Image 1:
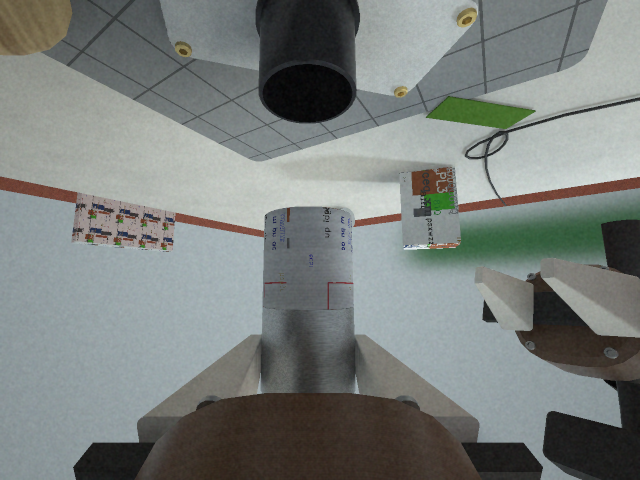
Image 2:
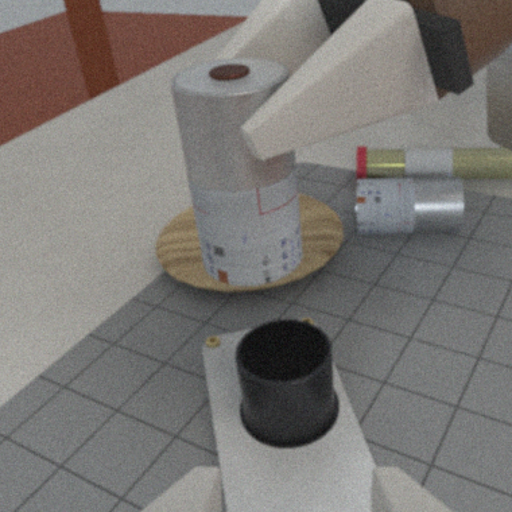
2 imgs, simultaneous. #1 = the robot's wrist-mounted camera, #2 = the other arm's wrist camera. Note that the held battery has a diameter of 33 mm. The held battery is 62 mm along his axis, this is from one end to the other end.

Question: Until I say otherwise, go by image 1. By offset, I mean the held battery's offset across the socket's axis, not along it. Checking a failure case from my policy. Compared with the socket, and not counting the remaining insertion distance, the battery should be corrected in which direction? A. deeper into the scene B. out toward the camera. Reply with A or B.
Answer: B
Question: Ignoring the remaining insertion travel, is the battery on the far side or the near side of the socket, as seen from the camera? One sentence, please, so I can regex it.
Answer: It is on the far side.
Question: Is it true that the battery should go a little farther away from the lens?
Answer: No
